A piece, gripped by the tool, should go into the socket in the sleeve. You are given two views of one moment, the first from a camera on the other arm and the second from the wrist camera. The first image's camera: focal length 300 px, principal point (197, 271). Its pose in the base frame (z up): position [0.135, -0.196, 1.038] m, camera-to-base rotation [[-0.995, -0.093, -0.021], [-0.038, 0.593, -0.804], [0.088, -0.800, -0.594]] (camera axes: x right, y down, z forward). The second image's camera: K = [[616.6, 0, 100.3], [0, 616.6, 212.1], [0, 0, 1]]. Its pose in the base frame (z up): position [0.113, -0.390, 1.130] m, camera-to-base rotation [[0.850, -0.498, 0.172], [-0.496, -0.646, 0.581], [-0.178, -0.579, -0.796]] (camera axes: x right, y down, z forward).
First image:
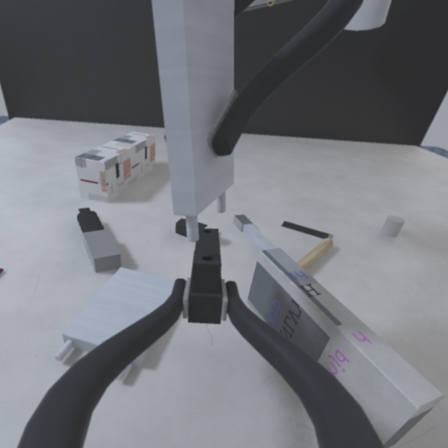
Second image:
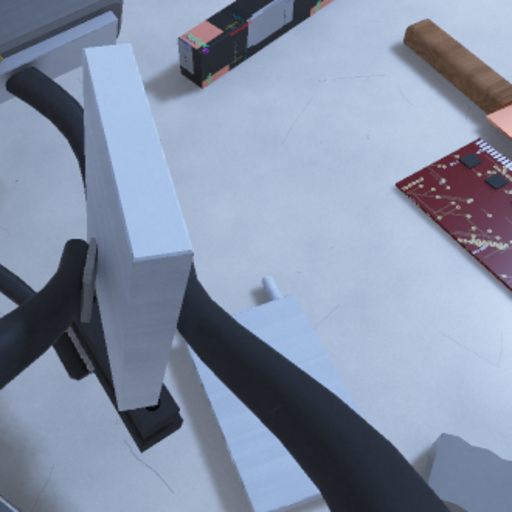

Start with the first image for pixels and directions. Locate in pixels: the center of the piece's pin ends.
(208, 224)

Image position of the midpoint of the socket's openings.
(207, 243)

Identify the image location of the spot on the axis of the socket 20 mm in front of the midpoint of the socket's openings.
(210, 200)

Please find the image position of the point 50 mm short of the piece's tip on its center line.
(203, 96)

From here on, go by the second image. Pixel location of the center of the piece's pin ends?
(118, 338)

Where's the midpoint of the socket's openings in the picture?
(118, 347)

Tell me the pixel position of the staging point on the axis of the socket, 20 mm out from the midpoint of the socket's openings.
(117, 325)

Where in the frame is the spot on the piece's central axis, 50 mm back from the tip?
(124, 239)

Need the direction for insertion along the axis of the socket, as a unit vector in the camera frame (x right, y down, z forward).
[0.04, 0.48, 0.88]

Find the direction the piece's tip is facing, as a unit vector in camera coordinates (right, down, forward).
[0.00, 0.58, 0.82]

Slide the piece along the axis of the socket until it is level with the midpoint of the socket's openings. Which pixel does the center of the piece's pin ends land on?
(118, 347)

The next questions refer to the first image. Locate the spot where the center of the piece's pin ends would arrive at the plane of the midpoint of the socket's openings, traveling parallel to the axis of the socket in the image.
(207, 243)

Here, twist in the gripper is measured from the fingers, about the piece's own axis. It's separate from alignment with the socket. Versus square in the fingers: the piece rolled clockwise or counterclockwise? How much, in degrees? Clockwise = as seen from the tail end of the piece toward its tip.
counterclockwise, 13.6°

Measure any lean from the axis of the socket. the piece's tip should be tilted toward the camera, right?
yes

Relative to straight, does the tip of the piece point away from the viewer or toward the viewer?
away

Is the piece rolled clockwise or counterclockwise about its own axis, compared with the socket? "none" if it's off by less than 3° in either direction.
clockwise

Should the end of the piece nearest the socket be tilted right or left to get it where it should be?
left

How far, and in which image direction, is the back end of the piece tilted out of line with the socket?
5.2° to the left
